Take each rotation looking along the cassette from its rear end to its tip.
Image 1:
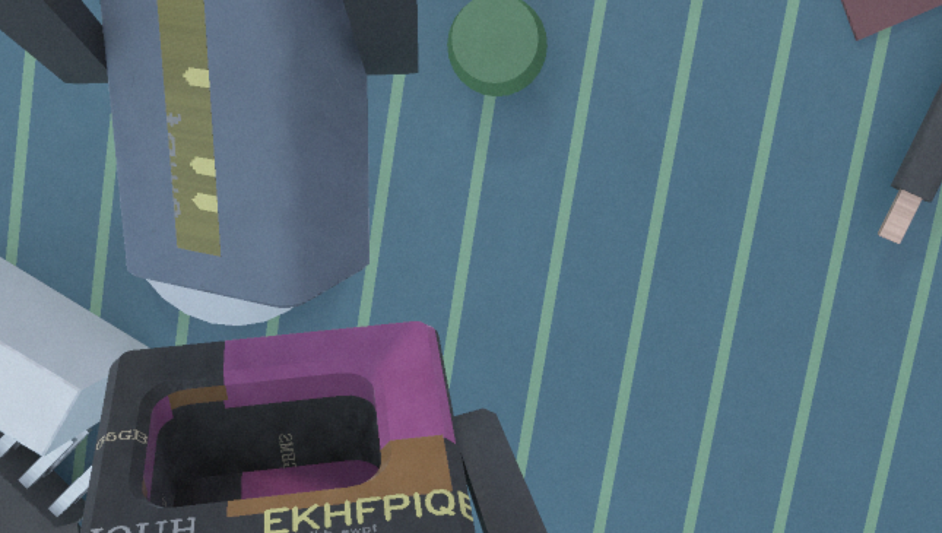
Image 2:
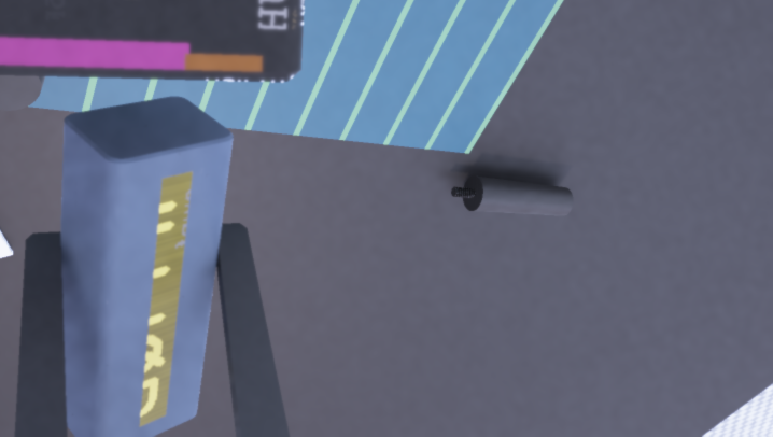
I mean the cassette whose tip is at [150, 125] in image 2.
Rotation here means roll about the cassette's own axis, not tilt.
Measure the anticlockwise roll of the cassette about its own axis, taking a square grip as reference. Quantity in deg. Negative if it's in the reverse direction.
-25.8
